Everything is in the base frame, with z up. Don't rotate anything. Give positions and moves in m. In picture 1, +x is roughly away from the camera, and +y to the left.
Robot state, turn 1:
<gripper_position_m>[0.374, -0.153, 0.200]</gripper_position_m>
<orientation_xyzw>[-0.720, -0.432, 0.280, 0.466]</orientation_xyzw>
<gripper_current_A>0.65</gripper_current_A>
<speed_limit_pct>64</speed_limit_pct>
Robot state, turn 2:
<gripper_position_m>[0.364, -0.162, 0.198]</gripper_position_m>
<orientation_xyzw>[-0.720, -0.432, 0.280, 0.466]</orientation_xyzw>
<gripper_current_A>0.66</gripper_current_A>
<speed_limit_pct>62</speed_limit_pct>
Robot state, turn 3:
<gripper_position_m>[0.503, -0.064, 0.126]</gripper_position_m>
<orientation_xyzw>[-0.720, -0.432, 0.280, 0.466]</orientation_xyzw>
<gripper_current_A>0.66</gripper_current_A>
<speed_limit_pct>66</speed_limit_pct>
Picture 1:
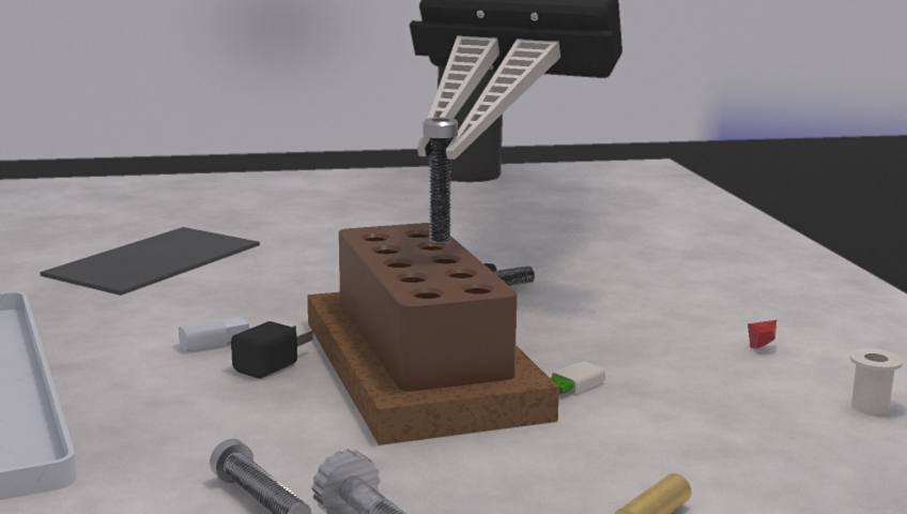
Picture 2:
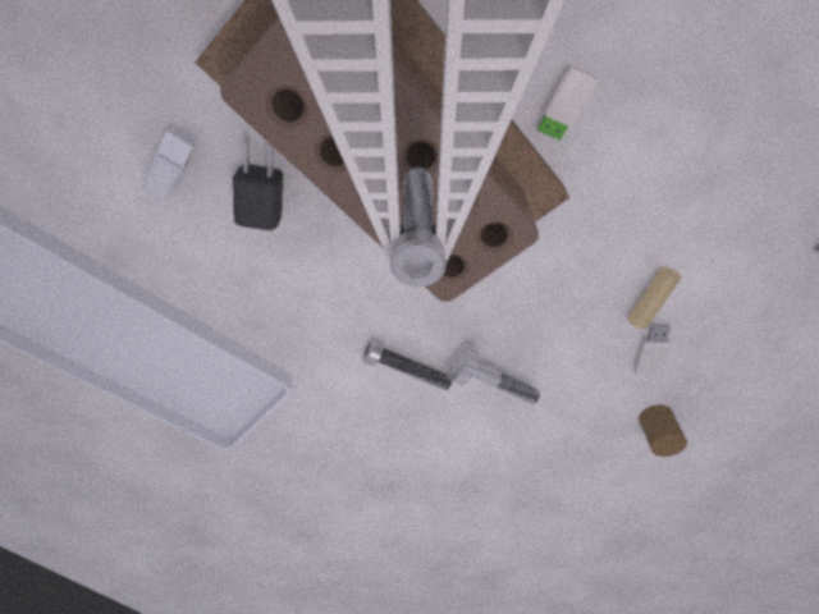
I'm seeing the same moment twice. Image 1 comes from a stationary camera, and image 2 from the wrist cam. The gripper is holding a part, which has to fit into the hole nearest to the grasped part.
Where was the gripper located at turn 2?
[0.364, -0.162, 0.198]
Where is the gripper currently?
[0.503, -0.064, 0.126]
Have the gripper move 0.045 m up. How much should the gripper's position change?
[0.000, 0.000, 0.045]
